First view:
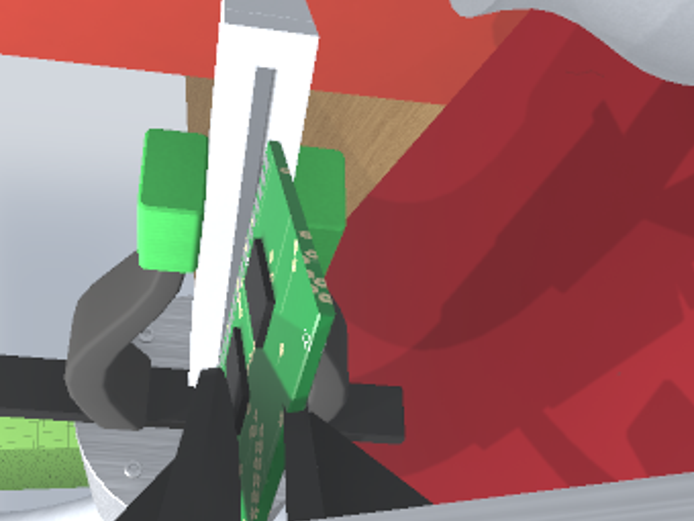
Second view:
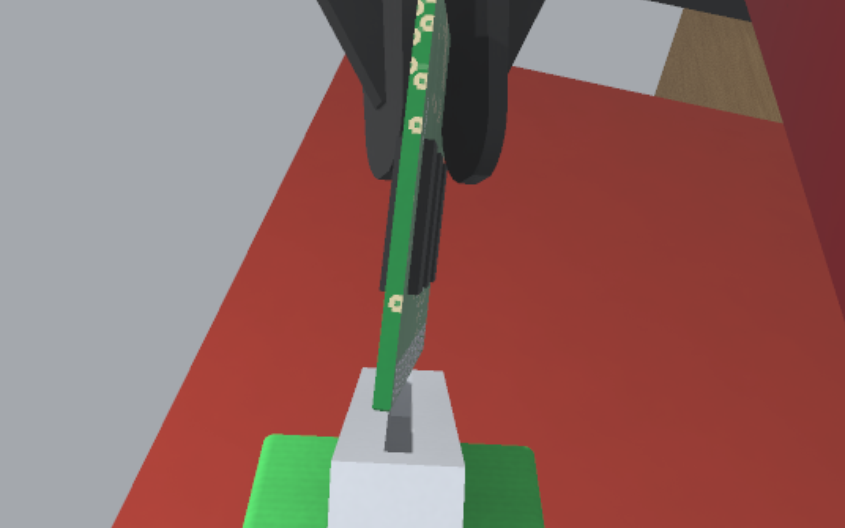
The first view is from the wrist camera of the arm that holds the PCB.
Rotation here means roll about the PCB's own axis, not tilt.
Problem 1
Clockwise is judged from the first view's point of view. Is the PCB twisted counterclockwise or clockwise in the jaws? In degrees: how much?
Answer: 21° clockwise

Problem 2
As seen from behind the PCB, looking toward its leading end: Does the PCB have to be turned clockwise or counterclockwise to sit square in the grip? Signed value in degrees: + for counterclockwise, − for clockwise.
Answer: 21

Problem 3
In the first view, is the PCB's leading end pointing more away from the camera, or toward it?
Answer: Away

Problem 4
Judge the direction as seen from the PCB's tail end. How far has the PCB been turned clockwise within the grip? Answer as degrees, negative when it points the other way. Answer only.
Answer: 21
